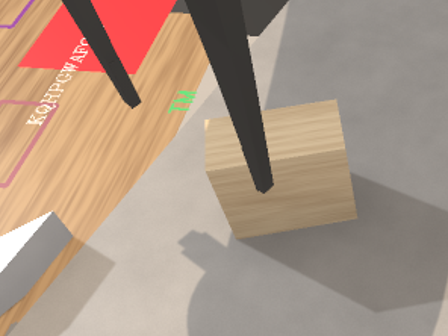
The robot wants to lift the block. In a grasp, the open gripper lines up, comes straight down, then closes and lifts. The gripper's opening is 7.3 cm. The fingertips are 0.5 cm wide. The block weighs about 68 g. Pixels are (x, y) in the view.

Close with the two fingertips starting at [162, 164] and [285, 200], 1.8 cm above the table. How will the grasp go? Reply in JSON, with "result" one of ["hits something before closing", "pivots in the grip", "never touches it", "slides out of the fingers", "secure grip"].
{"result": "hits something before closing"}
